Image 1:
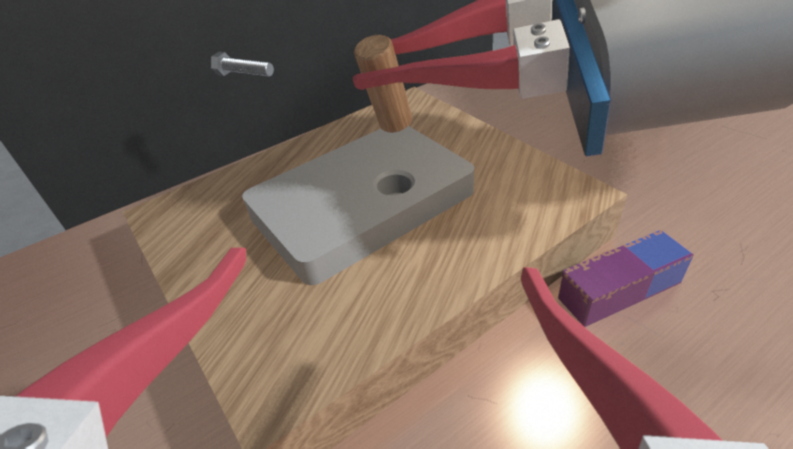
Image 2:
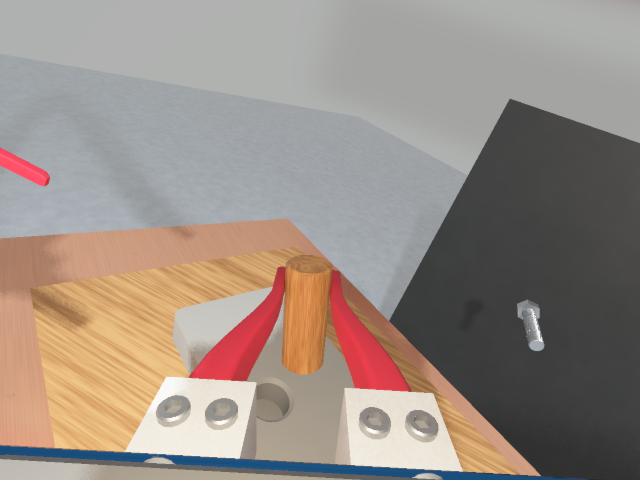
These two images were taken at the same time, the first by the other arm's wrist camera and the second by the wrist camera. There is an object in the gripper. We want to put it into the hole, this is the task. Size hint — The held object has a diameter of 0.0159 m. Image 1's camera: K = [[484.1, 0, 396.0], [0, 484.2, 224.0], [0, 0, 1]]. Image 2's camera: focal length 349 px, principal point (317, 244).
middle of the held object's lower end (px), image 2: (302, 361)
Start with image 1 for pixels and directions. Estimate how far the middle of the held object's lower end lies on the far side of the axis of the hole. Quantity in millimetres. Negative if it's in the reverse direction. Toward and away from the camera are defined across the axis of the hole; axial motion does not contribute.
6
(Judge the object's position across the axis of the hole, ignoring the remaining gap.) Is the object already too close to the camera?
No
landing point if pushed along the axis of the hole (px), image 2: (283, 408)
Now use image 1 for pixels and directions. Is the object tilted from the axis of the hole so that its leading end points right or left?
right
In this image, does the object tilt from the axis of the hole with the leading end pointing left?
no
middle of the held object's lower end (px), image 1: (395, 121)
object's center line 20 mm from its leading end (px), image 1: (385, 88)
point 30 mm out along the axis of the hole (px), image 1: (388, 130)
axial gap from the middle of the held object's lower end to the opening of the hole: 31 mm
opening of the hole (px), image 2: (270, 398)
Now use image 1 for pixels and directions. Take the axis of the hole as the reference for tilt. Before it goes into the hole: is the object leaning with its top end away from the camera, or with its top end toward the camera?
toward
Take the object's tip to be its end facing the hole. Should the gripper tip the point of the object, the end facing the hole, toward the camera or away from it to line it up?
Toward the camera
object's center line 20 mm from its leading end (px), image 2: (305, 316)
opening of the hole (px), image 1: (394, 182)
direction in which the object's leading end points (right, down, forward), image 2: [-0.07, 0.92, 0.38]
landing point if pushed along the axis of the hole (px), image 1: (400, 174)
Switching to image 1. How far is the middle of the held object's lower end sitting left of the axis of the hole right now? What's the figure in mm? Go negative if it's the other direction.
-4
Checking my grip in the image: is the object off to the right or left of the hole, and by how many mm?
Right, 4 mm
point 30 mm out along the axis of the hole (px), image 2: (287, 351)
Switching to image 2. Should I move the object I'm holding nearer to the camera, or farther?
I should move it farther.
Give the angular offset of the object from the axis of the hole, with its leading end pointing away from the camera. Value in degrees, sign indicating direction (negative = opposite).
-5
